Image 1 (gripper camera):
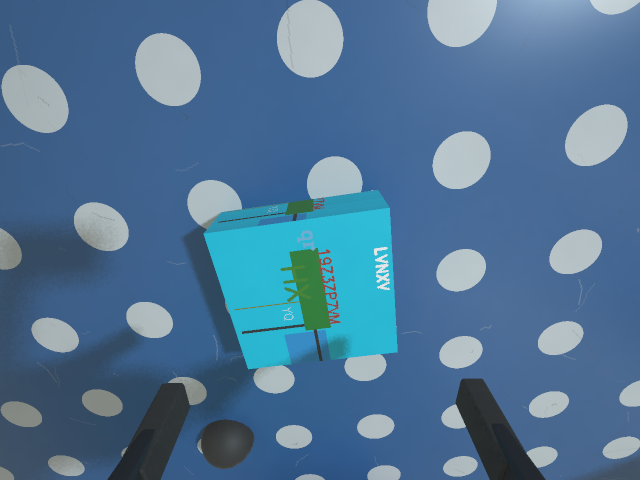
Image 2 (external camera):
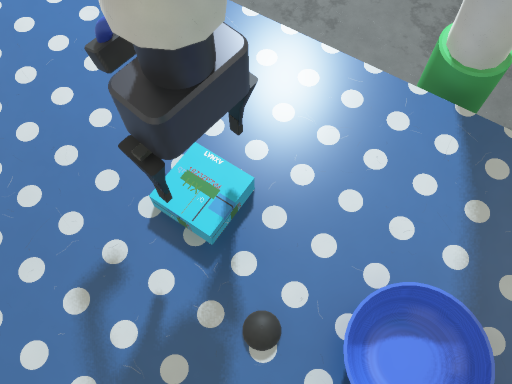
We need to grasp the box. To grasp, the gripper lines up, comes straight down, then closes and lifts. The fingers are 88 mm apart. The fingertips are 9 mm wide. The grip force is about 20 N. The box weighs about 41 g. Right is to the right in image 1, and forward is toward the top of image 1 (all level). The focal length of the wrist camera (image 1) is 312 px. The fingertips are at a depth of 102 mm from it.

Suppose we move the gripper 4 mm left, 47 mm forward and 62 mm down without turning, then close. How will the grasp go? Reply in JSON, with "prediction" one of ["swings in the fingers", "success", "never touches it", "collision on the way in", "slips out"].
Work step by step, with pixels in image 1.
Open fingertips: (212, 200) and (410, 197)
Their height above the table: 14 mm
Way in: clear.
The fingers overlap it by 13 mm from their tips.
They meet a corner or a slope.
That's too steep for friction to hold.
Answer: {"prediction": "slips out"}
